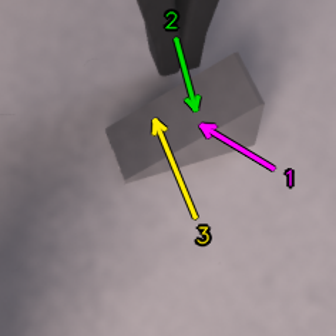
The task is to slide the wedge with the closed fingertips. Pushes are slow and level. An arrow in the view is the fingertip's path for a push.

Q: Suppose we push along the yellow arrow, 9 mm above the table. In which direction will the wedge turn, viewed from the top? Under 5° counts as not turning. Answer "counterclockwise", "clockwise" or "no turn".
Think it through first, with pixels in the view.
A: The push goes from (195, 217) to (155, 120).
In the view, it goes mostly up.
The center of mass is at (198, 119).
The push's line passes left of the center of mass.
Pushing up, left of the center of mass, turns it clockwise.
Answer: clockwise
